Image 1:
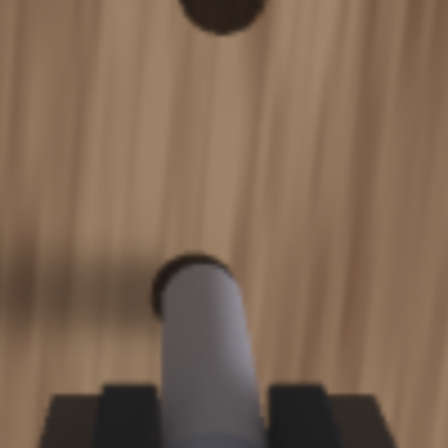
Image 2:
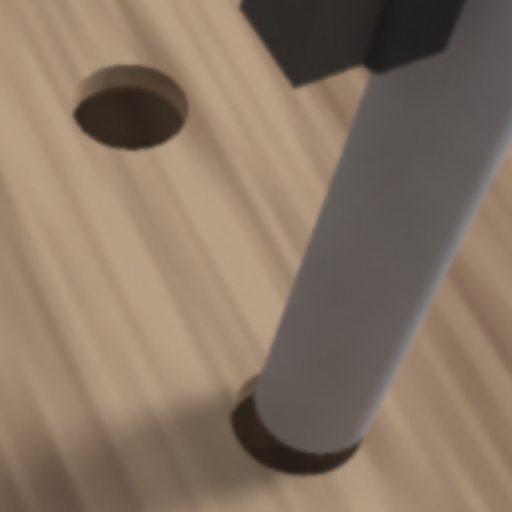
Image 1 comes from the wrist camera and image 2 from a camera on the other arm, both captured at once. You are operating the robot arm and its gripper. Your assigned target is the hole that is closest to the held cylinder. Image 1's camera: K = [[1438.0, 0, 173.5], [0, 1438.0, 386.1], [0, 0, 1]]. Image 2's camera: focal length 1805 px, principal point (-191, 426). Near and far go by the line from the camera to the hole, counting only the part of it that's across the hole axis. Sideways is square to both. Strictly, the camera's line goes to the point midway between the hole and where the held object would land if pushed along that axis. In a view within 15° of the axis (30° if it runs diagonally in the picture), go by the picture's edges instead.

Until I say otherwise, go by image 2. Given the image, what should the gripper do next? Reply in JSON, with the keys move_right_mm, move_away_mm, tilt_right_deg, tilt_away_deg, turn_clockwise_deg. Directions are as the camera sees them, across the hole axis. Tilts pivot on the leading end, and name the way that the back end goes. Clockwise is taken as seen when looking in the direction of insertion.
{"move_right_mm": -1.2, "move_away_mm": -0.7, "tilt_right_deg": -3, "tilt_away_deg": 4, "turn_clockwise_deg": 0}
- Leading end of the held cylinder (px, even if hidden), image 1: (202, 299)
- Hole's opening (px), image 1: (194, 296)
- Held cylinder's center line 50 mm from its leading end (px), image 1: (208, 384)
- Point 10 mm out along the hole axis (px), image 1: (195, 306)
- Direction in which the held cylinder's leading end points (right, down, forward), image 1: [0.00, -0.30, 0.95]
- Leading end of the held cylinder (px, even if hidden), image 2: (311, 409)
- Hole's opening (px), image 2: (297, 420)
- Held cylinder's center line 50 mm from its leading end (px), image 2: (421, 152)
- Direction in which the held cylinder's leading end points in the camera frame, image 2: [0.04, 0.48, 0.88]
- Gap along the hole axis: 1.8 mm
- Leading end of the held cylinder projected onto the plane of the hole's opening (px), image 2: (308, 418)
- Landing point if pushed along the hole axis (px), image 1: (201, 298)

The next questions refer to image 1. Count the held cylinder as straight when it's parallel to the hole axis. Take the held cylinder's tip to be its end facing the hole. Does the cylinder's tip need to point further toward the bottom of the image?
Yes

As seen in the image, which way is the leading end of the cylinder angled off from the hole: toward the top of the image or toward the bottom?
top
